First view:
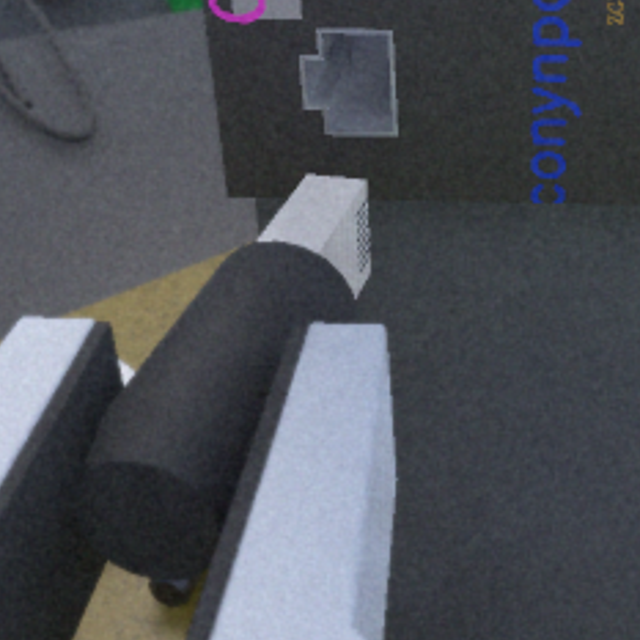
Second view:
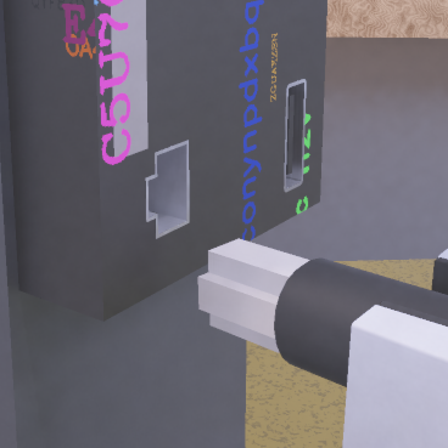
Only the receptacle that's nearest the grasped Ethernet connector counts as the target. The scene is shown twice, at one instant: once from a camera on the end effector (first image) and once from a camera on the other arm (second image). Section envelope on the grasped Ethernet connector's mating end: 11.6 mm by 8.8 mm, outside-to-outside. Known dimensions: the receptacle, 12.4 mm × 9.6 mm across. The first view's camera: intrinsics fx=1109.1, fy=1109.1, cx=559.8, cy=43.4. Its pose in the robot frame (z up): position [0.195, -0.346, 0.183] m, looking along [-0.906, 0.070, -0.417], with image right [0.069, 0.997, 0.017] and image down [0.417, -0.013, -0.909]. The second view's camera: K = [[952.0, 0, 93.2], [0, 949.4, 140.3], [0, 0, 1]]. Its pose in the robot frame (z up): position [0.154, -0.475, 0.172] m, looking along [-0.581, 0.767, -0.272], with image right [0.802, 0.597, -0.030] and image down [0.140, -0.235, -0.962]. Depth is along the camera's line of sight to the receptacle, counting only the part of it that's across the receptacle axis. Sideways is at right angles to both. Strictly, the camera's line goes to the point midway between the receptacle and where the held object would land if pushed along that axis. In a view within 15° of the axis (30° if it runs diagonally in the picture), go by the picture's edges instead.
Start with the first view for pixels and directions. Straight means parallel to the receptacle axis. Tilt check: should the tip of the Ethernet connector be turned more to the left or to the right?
left

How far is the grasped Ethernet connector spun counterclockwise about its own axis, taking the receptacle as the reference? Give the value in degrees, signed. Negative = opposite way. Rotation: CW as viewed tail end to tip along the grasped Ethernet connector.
0.0

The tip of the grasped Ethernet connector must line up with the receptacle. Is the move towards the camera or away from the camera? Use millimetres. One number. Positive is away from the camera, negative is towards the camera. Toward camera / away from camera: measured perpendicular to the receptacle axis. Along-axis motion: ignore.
-11.7

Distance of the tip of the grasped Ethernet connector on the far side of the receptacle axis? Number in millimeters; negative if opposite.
11.7

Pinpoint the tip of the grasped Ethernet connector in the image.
[340, 222]

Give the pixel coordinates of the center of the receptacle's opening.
[358, 83]

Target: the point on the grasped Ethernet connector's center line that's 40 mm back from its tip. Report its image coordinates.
[163, 494]

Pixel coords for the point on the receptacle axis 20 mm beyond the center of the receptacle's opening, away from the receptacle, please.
[322, 176]

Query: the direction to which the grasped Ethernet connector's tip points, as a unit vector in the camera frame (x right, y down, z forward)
[0.16, -0.37, 0.91]

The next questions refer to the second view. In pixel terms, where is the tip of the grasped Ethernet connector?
[223, 281]

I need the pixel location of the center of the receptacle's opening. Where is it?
[172, 188]

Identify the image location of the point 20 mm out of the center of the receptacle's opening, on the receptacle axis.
[289, 216]

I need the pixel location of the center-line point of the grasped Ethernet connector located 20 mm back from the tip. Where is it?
[337, 321]

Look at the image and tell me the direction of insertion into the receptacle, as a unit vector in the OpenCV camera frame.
[-0.75, -0.16, 0.64]

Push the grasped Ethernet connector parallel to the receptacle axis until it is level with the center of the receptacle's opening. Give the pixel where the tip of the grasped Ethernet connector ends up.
[169, 265]

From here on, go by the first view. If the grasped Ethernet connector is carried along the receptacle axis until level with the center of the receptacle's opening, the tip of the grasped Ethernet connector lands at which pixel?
[356, 175]
